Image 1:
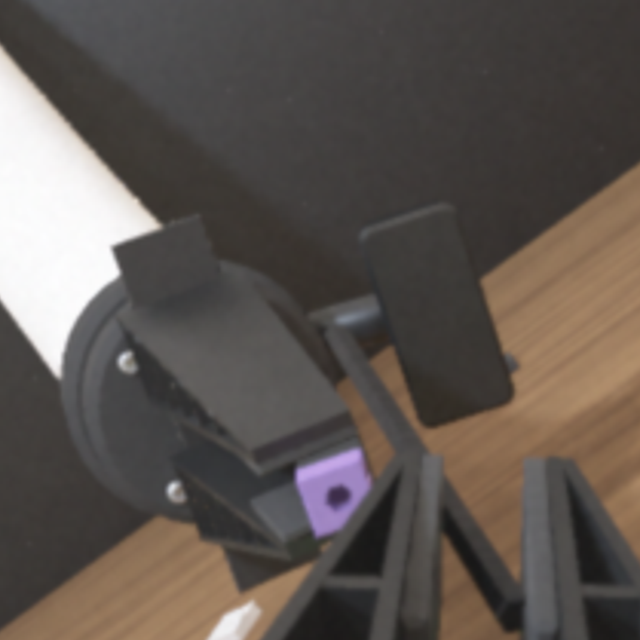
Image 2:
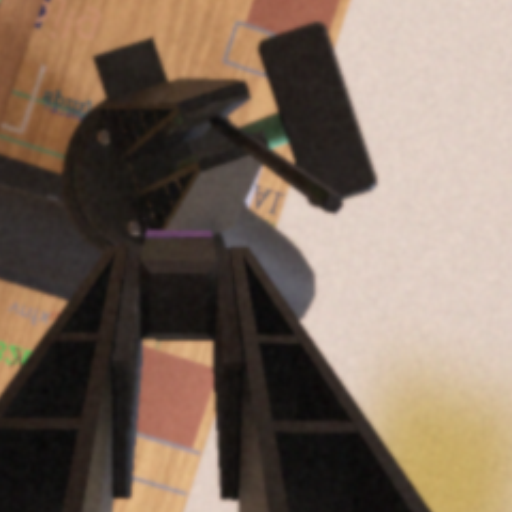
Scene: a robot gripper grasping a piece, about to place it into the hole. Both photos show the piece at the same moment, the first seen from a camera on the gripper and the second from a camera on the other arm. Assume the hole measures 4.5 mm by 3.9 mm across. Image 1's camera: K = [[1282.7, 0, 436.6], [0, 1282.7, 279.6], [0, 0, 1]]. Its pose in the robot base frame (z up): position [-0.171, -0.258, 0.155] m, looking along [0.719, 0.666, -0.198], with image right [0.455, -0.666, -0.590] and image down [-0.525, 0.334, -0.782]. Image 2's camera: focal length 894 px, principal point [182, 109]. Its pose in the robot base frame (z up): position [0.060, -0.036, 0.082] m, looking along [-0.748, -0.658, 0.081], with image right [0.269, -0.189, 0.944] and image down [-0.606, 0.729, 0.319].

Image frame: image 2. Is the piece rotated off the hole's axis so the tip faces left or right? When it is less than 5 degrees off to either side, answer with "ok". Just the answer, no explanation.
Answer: right

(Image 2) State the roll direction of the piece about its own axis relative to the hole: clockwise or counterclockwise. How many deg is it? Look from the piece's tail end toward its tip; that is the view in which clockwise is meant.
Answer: clockwise, 18 degrees

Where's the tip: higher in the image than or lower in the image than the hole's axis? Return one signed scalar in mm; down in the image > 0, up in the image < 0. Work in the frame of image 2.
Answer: -7.9

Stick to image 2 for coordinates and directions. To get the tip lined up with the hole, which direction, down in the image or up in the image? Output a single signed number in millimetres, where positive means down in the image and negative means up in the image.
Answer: +7.9

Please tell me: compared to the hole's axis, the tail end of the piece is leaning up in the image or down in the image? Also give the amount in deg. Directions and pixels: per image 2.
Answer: up, 7 degrees

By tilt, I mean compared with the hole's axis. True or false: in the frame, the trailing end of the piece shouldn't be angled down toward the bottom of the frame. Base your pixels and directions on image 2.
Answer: False
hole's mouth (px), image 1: [339, 498]
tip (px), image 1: [336, 333]
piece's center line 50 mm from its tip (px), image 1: [421, 466]
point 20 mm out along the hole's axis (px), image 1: [340, 537]
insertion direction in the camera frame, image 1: [-0.09, -0.10, 0.99]
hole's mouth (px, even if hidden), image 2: [178, 263]
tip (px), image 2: [334, 204]
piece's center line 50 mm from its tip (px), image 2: [250, 145]
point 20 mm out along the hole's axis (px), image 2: [179, 239]
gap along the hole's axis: 8.0 mm
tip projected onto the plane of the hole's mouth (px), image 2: [342, 211]
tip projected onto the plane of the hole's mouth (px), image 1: [336, 326]
